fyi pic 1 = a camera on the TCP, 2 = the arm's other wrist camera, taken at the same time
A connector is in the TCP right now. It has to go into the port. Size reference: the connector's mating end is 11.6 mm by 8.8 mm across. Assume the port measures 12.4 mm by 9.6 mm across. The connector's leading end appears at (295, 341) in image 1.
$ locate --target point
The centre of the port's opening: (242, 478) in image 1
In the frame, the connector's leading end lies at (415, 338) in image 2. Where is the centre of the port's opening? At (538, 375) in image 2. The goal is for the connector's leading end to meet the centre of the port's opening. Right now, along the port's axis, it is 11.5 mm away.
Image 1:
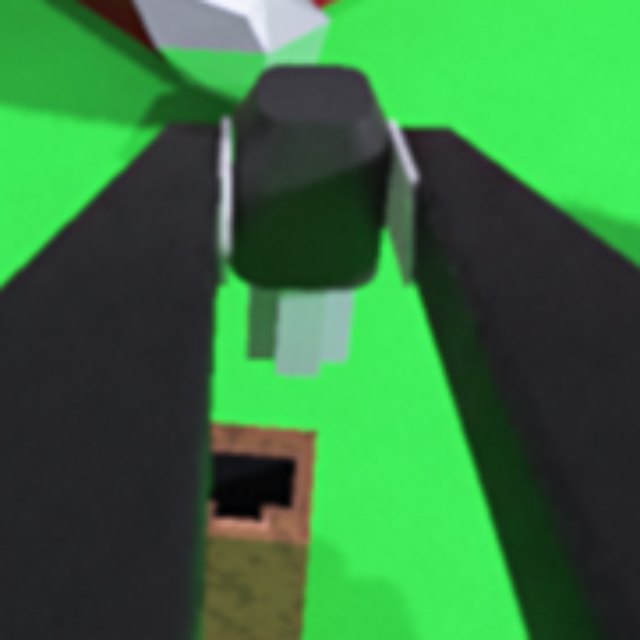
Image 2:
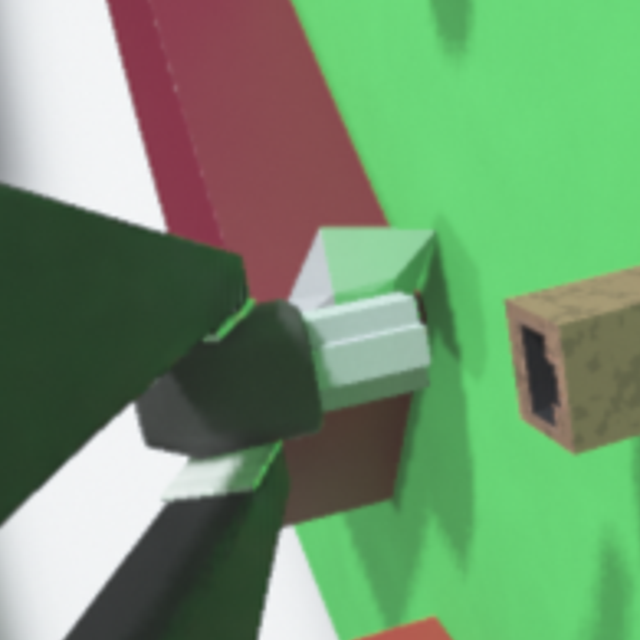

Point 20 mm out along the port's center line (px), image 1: (245, 360)
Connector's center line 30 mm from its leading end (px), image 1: (311, 142)
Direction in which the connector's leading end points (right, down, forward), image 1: [-0.03, 0.78, 0.62]
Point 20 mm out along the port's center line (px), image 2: (386, 415)
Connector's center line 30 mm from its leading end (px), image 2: (186, 388)
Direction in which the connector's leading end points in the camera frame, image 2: [0.91, -0.16, 0.38]
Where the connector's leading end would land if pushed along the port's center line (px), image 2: (497, 318)
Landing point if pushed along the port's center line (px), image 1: (291, 406)

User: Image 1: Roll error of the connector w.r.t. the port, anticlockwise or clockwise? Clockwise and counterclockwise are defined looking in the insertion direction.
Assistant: Anticlockwise

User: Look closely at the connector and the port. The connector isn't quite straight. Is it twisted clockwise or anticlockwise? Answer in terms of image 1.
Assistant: anticlockwise

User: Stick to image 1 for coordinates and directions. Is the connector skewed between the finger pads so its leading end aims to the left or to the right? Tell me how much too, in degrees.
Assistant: Left, 1.3 degrees

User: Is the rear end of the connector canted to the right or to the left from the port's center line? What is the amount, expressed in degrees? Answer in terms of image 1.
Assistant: Right, 0.8 degrees

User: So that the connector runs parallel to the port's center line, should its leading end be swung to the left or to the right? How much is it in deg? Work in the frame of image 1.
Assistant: Right, 0.8 degrees

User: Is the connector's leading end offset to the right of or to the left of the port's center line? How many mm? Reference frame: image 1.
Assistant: Right, 5 mm

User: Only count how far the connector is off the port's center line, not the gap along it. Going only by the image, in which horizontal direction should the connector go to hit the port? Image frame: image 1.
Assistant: Leftward

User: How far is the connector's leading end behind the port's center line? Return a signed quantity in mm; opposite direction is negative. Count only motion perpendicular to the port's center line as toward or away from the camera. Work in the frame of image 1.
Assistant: 11
